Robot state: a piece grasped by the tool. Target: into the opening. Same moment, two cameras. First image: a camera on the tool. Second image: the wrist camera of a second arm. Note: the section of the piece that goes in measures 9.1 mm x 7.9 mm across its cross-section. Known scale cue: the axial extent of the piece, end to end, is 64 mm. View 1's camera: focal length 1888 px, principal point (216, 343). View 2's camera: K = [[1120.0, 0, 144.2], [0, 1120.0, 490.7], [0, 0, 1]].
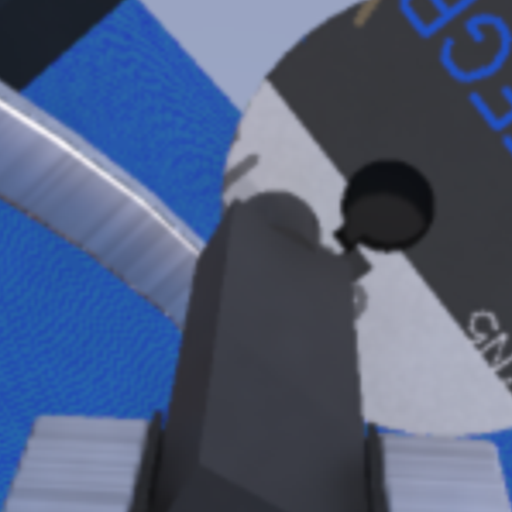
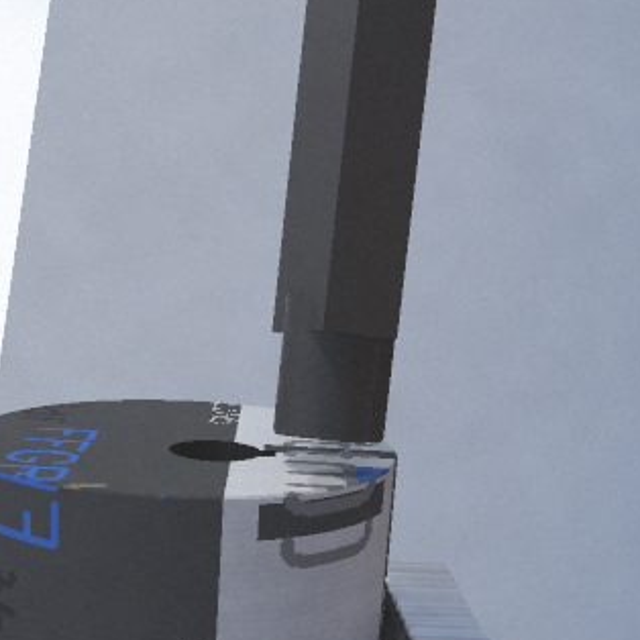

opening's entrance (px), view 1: (387, 206)
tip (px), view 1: (274, 233)
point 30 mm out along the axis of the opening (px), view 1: (375, 249)
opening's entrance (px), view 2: (215, 450)
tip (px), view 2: (320, 438)
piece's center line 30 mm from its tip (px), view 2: (361, 63)
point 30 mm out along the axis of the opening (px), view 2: (232, 86)
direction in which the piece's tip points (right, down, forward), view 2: [-0.09, 0.99, 0.10]
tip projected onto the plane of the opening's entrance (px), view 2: (317, 467)
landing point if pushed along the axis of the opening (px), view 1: (277, 230)
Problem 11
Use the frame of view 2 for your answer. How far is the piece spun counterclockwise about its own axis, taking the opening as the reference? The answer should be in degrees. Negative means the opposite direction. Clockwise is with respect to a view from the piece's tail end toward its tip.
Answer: 20.6
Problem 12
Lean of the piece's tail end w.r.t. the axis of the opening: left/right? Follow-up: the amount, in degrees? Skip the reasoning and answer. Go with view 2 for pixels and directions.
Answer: right, 2.5°
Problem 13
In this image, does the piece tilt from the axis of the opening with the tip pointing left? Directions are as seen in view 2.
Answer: yes
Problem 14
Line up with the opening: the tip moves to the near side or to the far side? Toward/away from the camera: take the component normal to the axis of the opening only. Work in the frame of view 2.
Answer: far side
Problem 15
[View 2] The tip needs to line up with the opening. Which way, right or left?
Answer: left
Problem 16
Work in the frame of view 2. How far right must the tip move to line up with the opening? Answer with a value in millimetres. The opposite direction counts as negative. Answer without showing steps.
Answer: -9
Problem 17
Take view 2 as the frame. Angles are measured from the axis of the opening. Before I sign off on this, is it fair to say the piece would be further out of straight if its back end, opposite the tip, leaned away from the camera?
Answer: Yes
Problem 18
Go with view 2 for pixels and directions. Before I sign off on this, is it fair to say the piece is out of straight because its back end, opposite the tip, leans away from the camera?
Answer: Yes
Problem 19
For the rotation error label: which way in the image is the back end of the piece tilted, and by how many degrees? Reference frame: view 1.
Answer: Right, 4.1°
